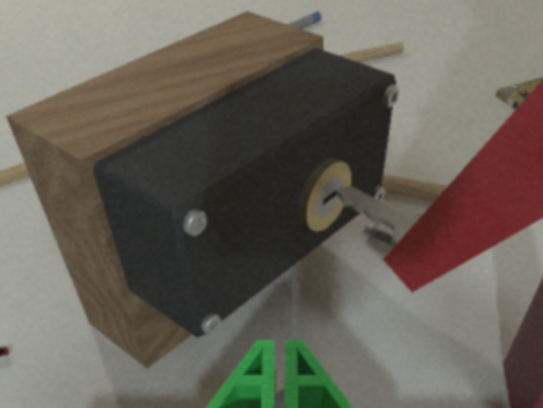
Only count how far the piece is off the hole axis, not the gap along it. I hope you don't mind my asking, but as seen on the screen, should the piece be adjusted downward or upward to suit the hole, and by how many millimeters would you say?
Downward, 3.2 mm

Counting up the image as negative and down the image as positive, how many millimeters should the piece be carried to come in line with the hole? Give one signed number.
+3.2 mm

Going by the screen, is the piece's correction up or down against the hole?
The correction is down on the screen.

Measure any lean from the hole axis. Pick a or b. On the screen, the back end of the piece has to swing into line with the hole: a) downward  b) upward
b

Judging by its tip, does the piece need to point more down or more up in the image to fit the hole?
down
